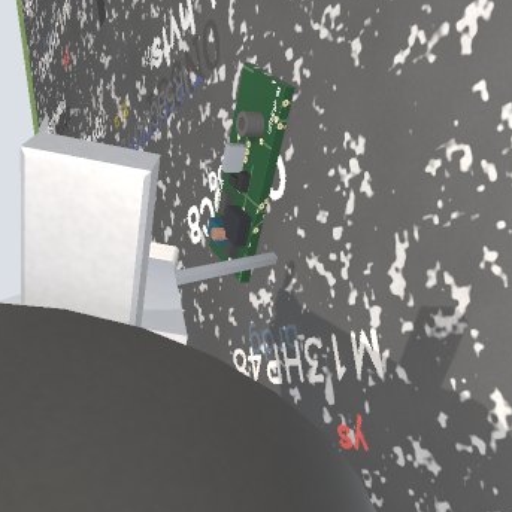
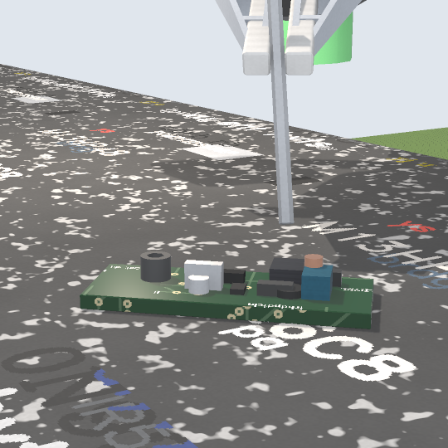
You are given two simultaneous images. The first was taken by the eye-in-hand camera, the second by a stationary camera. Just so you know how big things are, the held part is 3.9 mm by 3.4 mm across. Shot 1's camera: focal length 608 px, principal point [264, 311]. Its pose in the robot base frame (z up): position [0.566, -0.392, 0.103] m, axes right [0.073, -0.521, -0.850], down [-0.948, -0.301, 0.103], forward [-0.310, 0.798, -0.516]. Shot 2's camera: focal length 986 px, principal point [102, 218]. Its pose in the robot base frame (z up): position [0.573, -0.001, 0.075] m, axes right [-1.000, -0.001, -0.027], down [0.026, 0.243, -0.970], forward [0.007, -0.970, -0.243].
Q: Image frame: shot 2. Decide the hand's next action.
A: Swing the held part's tail end 3 deg right and 20 deg toward the camera, pivoting on its leading end. Turn it 2 deg clockwise, as seen from its tail end. Shift the held part 32 mm left and 28 mm toward the camera. Then slide it straight in.
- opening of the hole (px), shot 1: [241, 123]
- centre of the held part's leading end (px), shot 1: [272, 258]
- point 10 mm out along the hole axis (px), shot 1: [211, 121]
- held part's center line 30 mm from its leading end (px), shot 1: [198, 273]
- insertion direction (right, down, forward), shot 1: [0.85, -0.10, 0.52]
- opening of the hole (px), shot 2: [155, 255]
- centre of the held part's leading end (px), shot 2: [286, 224]
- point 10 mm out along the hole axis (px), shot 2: [154, 214]
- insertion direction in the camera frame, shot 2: [0.03, 0.97, 0.24]
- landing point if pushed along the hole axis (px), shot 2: [286, 226]
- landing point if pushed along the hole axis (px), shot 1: [274, 257]
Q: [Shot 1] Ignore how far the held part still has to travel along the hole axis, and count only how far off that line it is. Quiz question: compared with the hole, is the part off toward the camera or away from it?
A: Toward it
